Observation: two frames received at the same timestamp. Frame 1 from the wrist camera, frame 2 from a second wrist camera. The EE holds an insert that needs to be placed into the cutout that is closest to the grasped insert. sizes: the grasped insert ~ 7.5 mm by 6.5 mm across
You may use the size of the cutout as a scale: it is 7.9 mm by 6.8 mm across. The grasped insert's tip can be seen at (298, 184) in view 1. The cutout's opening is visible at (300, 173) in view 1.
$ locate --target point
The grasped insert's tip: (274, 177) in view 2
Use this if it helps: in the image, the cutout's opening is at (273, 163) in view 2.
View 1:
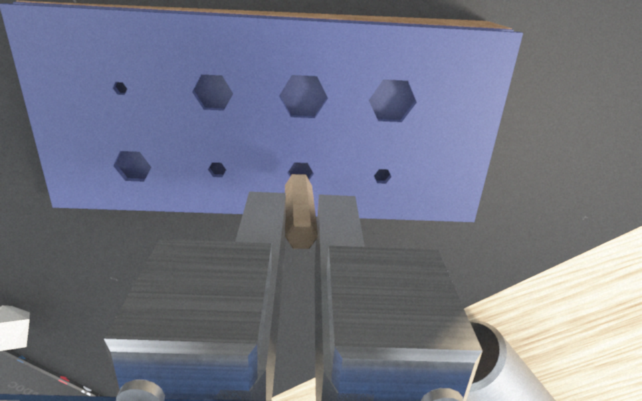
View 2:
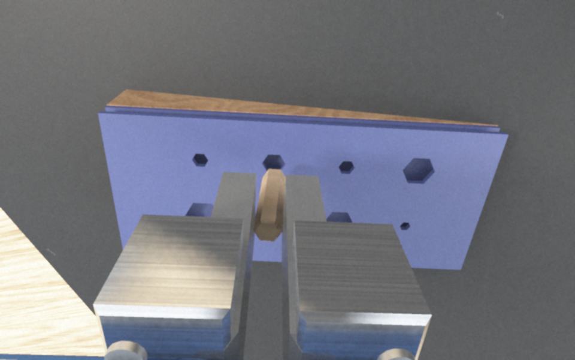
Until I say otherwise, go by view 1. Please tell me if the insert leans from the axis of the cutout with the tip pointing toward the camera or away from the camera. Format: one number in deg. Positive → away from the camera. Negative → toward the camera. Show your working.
Tip at (298, 184)
20 mm back along its center line: (300, 219)
If it were straight, that would be at (297, 221)
The difference has a component of 1.6 px toward the camera
At about 3.62 px/mm, that's 1.6 / 3.62 = 0.4 mm
Its back end leans asin(0.4 / 20) = 1° that way, so its tip points away from the camera
=> 1
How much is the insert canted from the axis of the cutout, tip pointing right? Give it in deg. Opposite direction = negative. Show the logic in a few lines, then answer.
Tip at (298, 184)
20 mm back along its center line: (300, 219)
If it were straight, that would be at (297, 221)
The difference has a component of 3.4 px right
At about 4.21 px/mm, that's 3.4 / 4.21 = 0.8 mm
Its back end leans asin(0.8 / 20) = 2° that way, so its tip points left
=> -2
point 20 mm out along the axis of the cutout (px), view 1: (299, 205)
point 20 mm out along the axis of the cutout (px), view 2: (271, 194)
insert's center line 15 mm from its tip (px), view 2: (271, 203)
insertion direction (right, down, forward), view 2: [0.00, -0.49, 0.87]
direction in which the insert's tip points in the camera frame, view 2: [0.04, -0.50, 0.86]
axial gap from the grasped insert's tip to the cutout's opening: 8.8 mm
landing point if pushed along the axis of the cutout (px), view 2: (275, 165)
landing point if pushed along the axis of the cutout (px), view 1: (298, 171)
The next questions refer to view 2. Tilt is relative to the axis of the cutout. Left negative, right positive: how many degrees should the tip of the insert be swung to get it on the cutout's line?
-2°
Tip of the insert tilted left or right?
Right
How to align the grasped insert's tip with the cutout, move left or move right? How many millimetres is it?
0.5 mm left
